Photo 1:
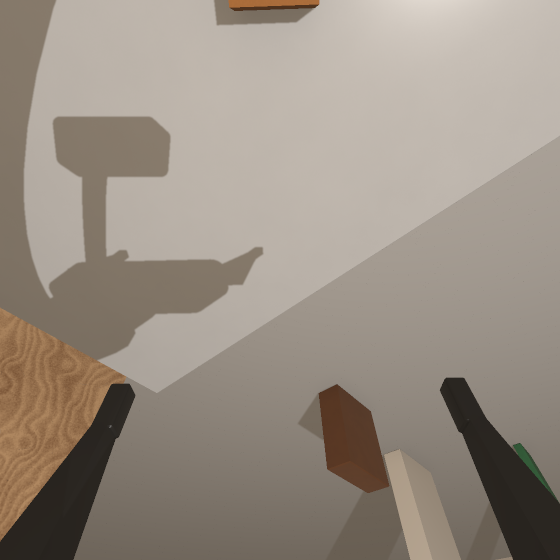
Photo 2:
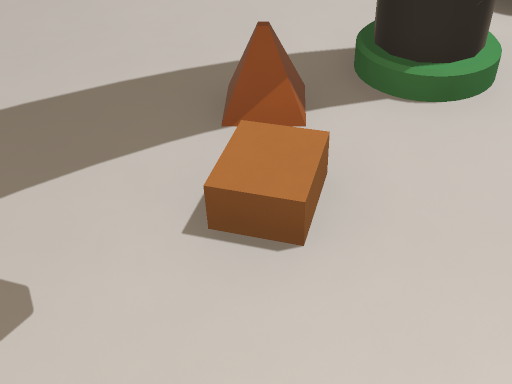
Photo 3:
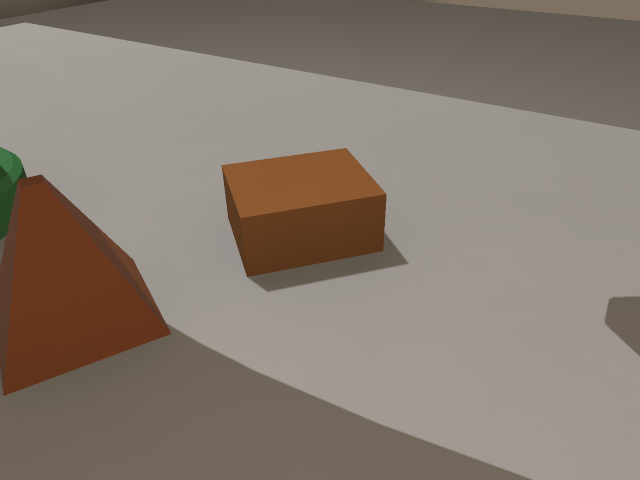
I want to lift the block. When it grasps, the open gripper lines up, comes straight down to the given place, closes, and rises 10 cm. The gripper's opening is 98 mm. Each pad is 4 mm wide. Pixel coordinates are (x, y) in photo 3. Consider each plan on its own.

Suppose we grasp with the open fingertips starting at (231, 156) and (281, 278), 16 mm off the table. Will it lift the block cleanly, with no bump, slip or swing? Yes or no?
Yes

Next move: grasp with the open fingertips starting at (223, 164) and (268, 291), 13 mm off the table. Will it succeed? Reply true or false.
true

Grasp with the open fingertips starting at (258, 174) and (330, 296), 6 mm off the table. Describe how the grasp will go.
It's held firmly, and lifts cleanly.
